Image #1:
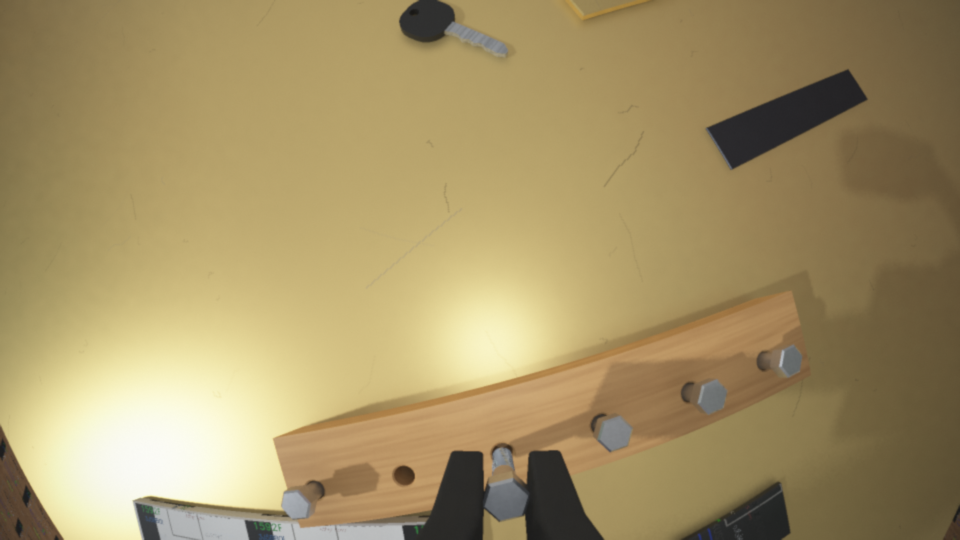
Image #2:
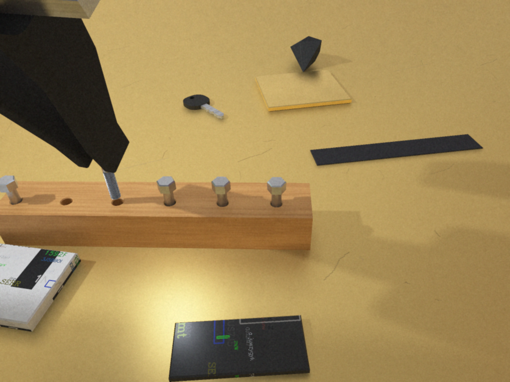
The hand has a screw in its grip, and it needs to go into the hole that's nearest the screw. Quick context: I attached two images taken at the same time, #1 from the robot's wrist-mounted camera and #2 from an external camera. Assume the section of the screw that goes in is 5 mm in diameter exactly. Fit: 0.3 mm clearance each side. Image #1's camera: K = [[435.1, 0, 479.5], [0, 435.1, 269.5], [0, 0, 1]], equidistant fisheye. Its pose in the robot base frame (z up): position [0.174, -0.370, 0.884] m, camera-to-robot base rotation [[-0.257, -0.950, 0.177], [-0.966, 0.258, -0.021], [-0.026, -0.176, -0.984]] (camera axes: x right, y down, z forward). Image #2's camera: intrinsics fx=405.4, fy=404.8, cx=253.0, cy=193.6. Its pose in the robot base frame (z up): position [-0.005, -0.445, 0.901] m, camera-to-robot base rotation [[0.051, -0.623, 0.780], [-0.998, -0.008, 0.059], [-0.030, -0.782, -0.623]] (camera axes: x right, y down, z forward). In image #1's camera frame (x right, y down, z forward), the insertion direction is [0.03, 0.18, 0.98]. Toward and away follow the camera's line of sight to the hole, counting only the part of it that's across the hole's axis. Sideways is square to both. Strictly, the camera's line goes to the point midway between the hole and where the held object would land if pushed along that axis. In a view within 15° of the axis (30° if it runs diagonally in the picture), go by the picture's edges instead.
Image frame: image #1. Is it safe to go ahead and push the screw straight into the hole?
Yes. It's lined up and straight, so push it straight in.
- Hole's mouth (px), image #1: [503, 453]
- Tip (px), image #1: [502, 456]
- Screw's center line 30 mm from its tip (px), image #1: [505, 496]
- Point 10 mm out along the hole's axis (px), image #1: [504, 464]
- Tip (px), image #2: [115, 196]
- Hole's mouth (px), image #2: [117, 201]
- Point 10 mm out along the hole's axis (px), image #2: [112, 185]
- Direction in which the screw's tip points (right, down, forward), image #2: [0.03, 0.78, 0.62]
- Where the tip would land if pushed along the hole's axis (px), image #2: [117, 201]
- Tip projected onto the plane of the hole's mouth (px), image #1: [501, 453]
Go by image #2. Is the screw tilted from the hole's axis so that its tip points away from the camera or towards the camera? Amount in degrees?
0°
